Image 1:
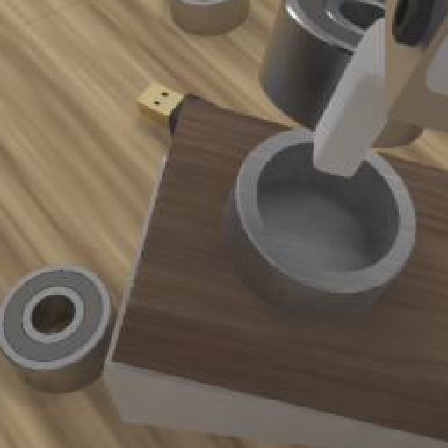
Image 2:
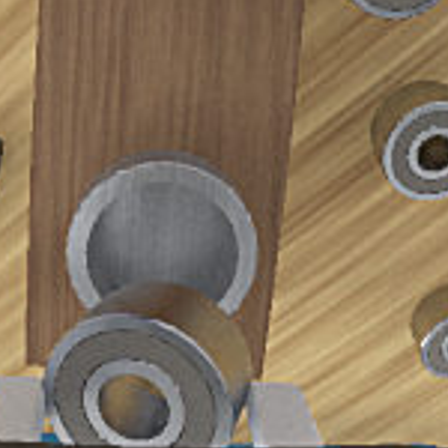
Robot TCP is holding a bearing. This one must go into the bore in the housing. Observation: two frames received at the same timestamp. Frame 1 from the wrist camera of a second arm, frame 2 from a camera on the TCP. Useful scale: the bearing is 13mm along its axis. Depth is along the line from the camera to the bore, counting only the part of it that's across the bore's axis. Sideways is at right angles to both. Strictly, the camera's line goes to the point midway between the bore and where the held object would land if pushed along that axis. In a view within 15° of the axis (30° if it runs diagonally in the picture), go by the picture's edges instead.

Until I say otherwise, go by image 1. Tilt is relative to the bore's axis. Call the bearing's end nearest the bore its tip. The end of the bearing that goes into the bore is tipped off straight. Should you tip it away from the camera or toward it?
away
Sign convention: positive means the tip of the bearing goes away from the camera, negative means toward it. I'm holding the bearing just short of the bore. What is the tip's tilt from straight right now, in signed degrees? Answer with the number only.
-17.1
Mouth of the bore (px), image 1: [329, 203]
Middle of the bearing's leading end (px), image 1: [342, 94]
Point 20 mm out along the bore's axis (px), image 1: [370, 136]
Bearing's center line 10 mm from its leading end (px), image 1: [365, 35]
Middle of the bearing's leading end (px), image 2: [162, 366]
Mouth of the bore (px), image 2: [162, 257]
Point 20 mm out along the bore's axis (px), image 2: [165, 300]
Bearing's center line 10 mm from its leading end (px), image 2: [139, 398]
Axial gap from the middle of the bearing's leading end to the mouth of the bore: 27 mm
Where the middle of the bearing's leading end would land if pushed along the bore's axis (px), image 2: [159, 295]
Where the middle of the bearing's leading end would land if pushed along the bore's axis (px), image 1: [290, 193]
